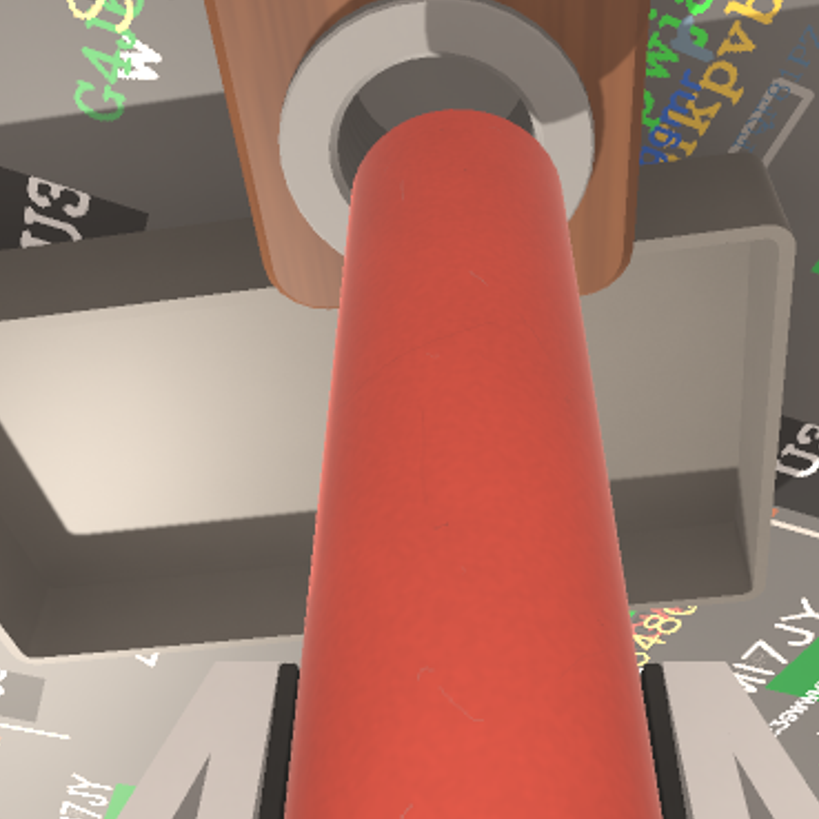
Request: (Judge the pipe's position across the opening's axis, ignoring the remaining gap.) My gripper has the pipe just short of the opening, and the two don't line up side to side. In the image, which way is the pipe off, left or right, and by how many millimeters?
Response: Right, 2 mm

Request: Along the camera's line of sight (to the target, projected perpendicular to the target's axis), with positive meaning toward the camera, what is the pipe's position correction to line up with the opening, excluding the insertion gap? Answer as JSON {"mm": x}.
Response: {"mm": -1}

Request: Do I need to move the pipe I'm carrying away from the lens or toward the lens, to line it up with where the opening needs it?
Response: I need to move it away from the lens.
